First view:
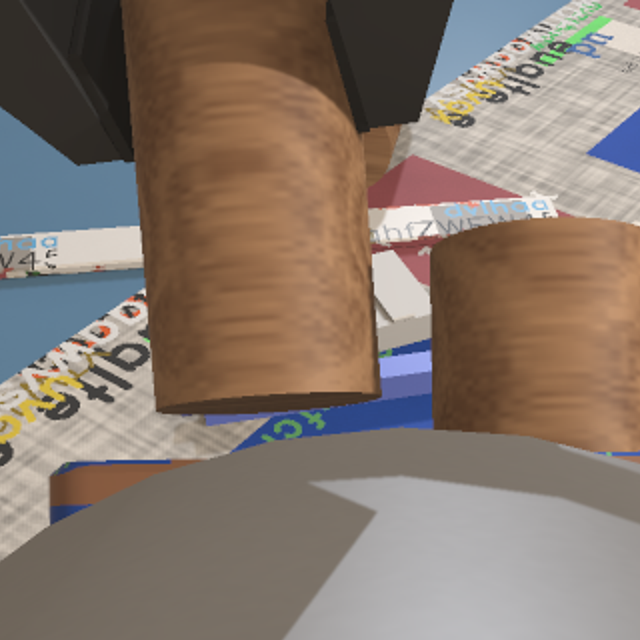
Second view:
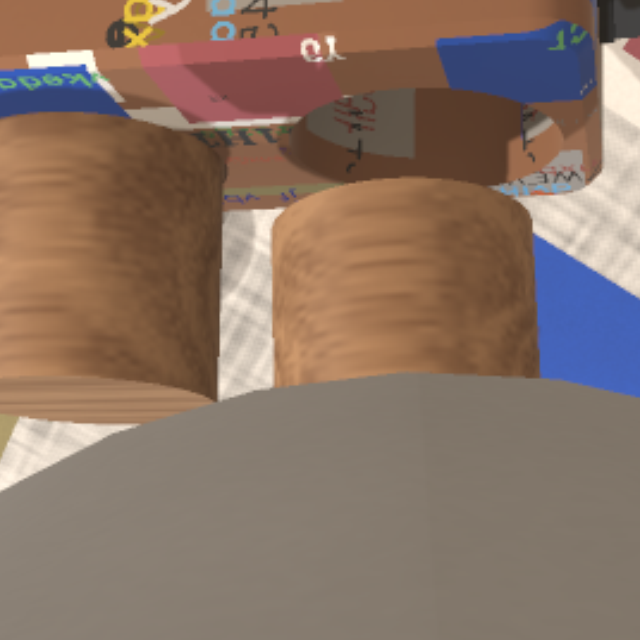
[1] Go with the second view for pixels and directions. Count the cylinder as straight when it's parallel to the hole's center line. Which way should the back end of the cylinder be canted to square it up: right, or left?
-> It should be canted left.
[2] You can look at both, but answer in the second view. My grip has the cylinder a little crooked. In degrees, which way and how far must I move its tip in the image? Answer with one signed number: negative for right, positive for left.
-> -3°
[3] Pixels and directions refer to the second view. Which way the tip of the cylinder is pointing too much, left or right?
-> It points too much to the left.
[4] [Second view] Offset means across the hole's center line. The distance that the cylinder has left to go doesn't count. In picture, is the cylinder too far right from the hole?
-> No
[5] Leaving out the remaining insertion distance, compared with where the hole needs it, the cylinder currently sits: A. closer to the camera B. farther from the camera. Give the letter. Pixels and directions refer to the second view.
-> B
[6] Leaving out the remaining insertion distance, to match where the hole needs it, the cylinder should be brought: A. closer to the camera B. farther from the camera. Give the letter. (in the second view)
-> A
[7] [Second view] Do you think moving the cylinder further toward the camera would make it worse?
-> No
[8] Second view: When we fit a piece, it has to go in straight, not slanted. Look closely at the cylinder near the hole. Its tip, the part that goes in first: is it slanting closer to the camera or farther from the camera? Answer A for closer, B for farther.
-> B
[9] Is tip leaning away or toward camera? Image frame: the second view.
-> away
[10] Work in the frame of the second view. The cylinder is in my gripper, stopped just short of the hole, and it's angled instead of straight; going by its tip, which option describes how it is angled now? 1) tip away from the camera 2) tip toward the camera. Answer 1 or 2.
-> 1
